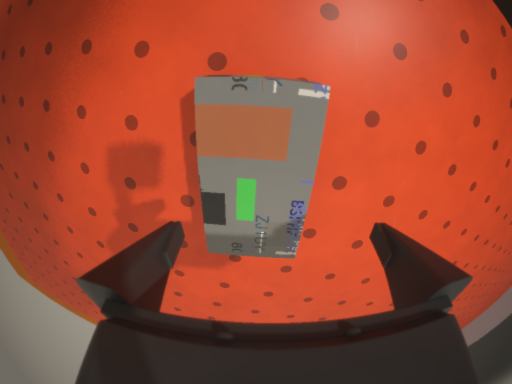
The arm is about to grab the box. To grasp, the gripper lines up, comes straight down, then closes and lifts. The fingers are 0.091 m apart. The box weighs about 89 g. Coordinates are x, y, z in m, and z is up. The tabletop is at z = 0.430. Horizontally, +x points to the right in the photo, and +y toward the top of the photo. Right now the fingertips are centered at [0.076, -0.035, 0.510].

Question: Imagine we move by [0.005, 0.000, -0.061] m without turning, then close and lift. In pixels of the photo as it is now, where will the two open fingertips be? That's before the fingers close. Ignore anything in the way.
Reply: [216, 170] and [344, 172]

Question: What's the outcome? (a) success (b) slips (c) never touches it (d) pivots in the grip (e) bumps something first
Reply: e
